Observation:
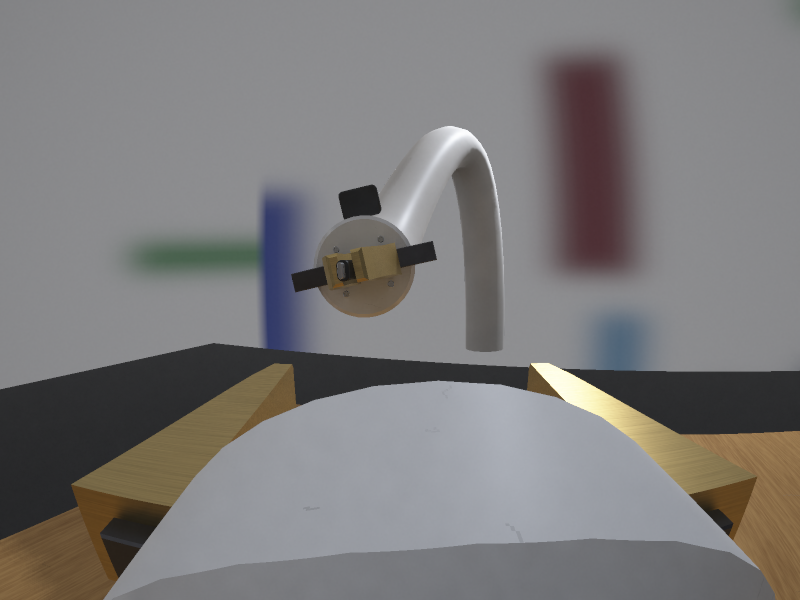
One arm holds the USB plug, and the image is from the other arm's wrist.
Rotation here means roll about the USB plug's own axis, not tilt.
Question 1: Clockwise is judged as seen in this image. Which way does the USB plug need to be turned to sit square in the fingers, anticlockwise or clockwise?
anticlockwise
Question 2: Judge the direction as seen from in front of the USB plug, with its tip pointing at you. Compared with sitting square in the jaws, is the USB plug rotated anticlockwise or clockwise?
clockwise
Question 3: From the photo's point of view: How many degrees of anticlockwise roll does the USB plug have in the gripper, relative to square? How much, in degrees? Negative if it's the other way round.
-8
